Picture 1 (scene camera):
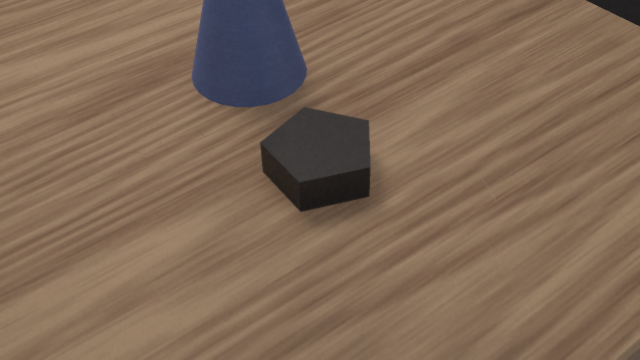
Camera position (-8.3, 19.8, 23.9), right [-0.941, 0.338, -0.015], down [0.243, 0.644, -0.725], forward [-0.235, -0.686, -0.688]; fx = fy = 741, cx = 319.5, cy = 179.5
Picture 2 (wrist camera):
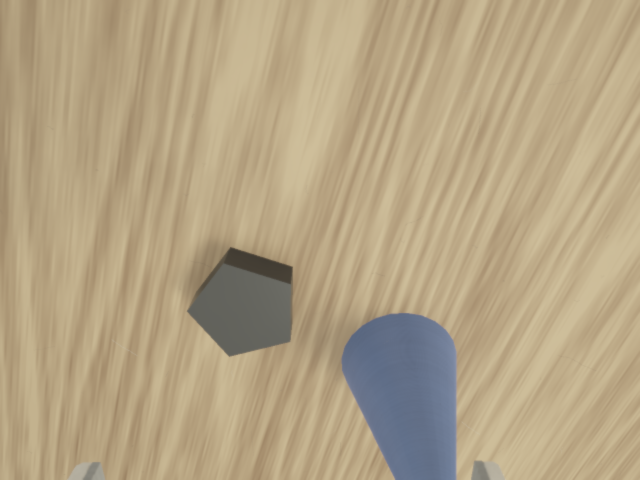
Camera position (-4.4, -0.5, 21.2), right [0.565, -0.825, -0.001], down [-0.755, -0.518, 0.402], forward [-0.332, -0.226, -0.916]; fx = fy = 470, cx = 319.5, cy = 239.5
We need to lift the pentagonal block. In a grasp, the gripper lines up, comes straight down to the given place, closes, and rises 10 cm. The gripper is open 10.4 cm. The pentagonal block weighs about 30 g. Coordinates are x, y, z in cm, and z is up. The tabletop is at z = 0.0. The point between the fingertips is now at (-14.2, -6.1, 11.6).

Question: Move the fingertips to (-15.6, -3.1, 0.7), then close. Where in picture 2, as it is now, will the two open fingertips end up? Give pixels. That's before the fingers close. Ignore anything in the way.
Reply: (129, 272) and (341, 271)

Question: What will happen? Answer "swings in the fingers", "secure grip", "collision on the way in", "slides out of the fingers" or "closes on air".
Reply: secure grip

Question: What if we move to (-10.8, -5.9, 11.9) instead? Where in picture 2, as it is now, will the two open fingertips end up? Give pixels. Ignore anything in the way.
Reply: (147, 393) and (561, 392)

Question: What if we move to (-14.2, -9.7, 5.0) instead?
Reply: (246, 372) and (488, 371)
